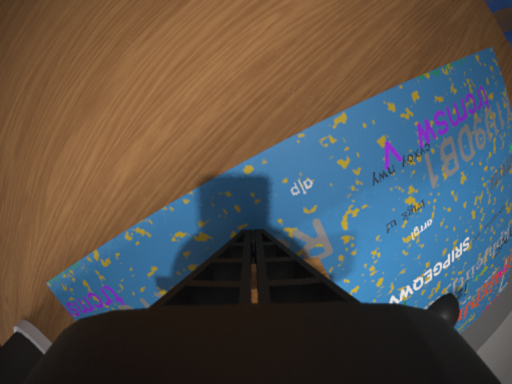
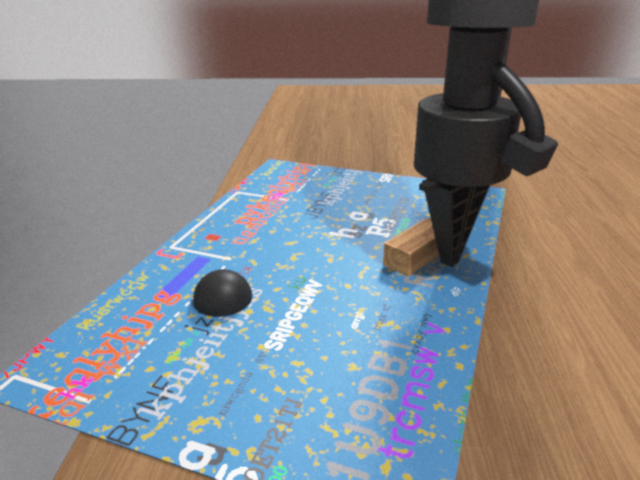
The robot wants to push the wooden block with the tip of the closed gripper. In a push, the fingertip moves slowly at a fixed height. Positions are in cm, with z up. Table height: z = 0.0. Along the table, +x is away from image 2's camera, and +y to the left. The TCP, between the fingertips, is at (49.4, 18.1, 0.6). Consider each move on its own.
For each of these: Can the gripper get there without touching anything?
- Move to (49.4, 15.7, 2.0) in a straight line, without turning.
Yes
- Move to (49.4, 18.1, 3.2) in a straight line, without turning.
Yes
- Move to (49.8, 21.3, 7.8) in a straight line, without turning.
Yes
